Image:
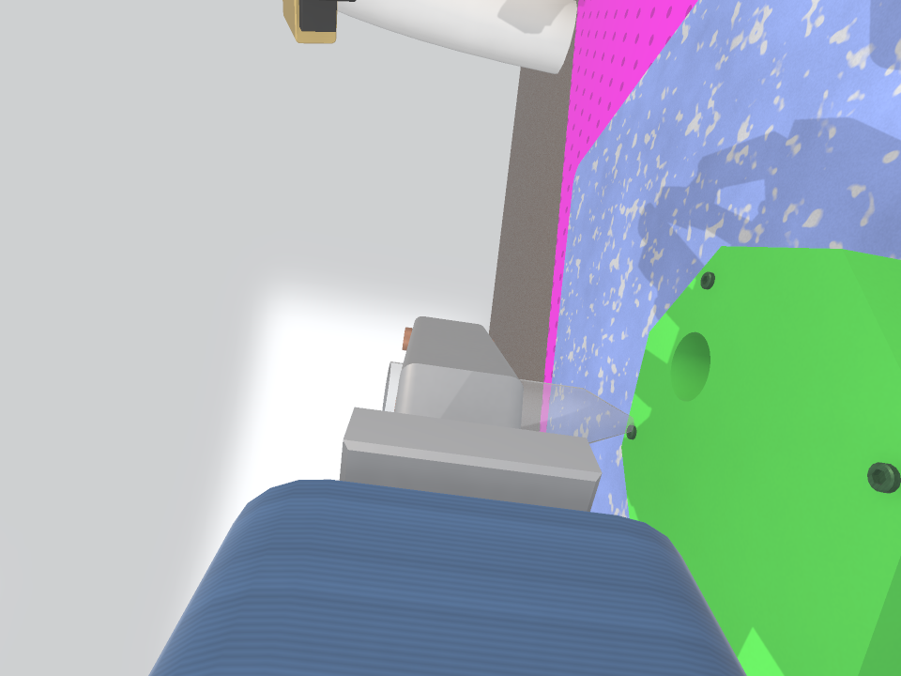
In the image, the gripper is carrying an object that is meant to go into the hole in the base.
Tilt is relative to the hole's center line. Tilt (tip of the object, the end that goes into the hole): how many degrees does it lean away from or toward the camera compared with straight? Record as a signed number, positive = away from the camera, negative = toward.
-2°
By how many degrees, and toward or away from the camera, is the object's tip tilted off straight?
2 degrees, toward the camera.
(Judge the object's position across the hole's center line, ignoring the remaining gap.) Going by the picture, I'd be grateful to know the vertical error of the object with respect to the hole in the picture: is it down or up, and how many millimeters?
Down, 17.9 mm
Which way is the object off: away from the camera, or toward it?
away
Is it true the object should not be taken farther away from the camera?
Yes
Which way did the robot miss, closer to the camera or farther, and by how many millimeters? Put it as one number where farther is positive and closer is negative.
+9.3 mm
